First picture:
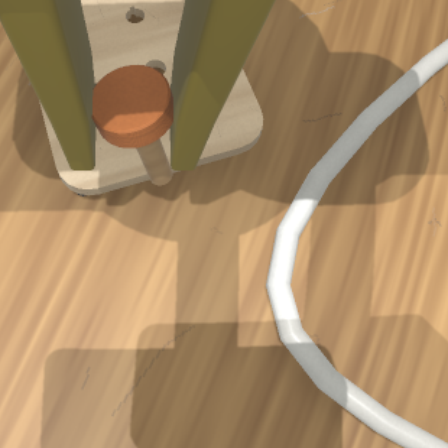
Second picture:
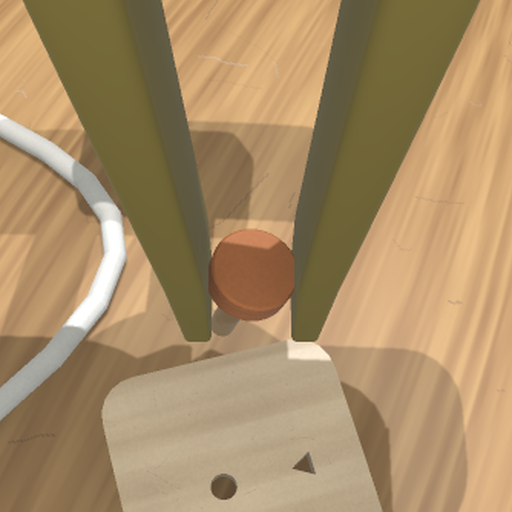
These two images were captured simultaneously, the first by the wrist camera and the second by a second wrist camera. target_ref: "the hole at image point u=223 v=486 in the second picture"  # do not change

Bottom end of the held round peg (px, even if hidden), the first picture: [161, 176]
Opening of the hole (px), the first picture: [155, 68]
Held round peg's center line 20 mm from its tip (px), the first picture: [143, 133]
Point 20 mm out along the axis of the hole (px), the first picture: [152, 25]
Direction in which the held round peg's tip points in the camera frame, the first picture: [0.24, 0.46, 0.86]
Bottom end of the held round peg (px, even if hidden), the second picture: [221, 325]
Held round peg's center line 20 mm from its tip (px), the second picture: [239, 294]
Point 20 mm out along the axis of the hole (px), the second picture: [226, 469]
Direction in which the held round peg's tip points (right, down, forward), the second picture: [-0.24, 0.27, 0.93]
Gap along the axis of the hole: 7.0 mm
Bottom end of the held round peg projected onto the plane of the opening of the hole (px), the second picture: [220, 336]
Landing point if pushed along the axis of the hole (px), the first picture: [162, 187]
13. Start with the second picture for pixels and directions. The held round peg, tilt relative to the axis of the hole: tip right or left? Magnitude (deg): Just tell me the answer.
10 deg left
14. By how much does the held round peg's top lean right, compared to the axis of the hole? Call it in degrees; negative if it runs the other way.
10
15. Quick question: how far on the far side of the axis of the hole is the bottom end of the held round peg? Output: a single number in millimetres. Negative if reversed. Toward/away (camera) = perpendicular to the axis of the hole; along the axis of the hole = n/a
37.3
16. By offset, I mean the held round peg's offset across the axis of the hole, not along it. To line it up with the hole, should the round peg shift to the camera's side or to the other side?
the camera's side
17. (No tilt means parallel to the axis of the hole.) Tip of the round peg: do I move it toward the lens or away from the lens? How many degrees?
Toward the lens, 3°
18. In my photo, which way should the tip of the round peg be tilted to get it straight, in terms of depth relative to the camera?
Toward the camera
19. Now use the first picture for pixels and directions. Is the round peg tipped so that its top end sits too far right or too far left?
left
